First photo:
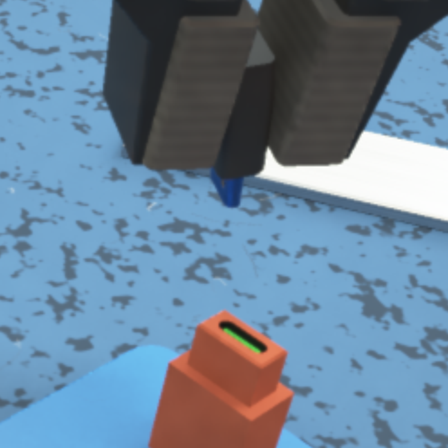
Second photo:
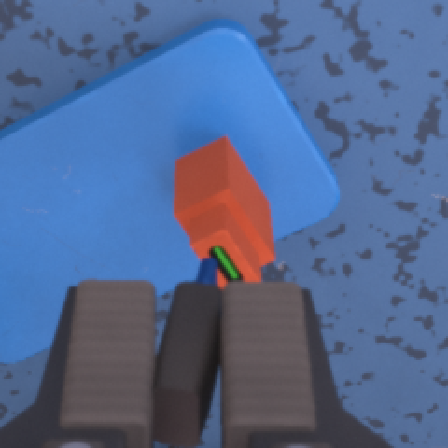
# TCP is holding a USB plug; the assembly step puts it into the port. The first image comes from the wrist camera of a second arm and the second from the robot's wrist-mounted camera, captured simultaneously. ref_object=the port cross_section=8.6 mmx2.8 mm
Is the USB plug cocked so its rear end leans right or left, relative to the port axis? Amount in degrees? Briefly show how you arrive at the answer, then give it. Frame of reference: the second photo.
Tip at (209, 278)
20 mm back along its center line: (183, 385)
If it were straight, that would be at (210, 374)
The difference has a component of 28.1 px left
At about 7.94 px/mm, that's 28.1 / 7.94 = 3.5 mm
Its rear end leans asin(3.5 / 20) = 10° that way, so its tip points right
Answer: 10 deg left

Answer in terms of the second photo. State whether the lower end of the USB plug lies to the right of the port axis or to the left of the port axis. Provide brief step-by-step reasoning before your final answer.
Tip at (209, 278), port at (226, 265)
Gap along the axis ≈ 18.4 mm
Pushed straight in, it lands at (208, 207)
Its miss has a component of 16.4 px left
Scale that way ≈ 6.32 px/mm
Offset = 16.4 / 6.32 = 2.6 mm
Answer: left

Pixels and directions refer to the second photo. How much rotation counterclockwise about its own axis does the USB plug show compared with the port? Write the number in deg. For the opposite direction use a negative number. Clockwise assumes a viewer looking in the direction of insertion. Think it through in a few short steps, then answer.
Across its tip, its midline runs from (200, 277) to (217, 279)
Matched to the port, that would run from (201, 280) to (216, 276)
So it's rolled about 31° clockwise
Answer: -31

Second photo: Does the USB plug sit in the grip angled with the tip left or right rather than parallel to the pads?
right

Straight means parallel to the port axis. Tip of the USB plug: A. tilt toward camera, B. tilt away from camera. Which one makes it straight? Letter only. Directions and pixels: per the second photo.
B

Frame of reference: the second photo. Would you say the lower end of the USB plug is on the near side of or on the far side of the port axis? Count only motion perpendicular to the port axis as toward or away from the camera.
near side

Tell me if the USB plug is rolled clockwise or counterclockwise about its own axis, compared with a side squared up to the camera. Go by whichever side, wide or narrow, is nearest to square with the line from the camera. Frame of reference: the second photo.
counterclockwise

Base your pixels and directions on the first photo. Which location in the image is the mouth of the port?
(242, 336)

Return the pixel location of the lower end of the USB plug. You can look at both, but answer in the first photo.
(225, 190)

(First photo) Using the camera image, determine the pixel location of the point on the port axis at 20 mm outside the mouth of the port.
(275, 224)

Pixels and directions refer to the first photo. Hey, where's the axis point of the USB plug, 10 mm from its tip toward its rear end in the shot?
(231, 135)

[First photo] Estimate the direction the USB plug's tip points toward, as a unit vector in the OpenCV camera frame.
[0.05, 0.67, 0.74]

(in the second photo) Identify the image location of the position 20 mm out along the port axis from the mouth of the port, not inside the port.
(229, 348)

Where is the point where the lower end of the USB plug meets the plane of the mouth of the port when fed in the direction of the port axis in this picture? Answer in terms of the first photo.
(199, 292)

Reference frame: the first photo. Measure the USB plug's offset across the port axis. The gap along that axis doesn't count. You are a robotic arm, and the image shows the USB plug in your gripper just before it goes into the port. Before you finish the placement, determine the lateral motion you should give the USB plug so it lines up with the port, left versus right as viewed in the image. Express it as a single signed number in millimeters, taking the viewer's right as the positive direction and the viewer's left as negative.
+8.0 mm
